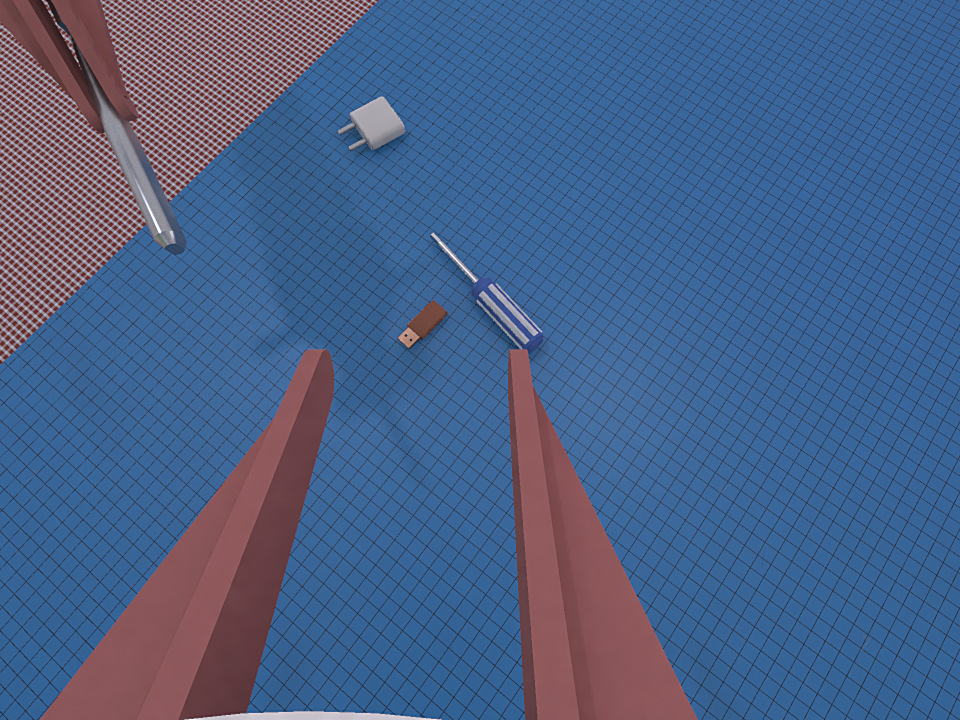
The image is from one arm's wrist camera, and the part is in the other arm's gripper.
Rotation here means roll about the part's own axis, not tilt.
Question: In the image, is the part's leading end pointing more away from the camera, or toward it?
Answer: toward
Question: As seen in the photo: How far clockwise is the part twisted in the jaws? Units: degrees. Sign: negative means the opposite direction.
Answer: -5.4
